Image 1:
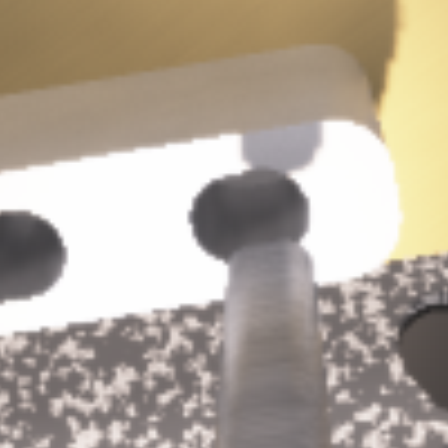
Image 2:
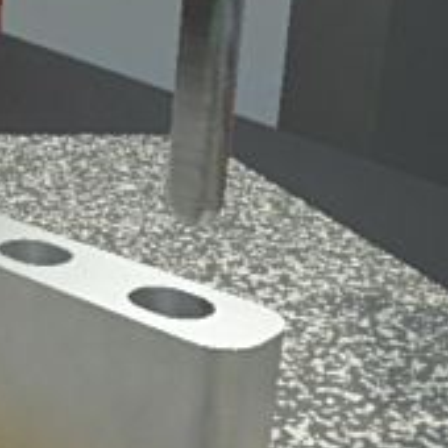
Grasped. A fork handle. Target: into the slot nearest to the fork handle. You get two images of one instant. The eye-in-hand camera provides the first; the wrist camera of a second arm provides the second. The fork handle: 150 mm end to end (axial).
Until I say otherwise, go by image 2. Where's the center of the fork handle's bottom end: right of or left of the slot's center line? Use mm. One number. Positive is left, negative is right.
-2.7
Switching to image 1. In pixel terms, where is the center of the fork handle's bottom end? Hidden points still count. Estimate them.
x=270, y=259
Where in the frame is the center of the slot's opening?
x=250, y=217
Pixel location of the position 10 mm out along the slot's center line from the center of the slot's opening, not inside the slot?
x=249, y=242
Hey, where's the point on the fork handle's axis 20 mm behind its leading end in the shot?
x=271, y=323
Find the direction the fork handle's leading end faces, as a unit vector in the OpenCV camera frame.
[-0.01, -0.27, 0.96]
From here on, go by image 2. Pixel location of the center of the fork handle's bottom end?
x=192, y=221
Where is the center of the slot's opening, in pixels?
x=171, y=302
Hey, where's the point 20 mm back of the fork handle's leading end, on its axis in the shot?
x=201, y=122
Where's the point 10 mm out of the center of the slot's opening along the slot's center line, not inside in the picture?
x=175, y=255
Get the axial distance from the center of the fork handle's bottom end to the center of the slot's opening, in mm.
17.9
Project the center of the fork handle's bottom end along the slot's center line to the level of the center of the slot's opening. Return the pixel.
x=184, y=306
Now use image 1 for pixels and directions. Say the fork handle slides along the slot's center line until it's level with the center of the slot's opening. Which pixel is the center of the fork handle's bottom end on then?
x=269, y=212
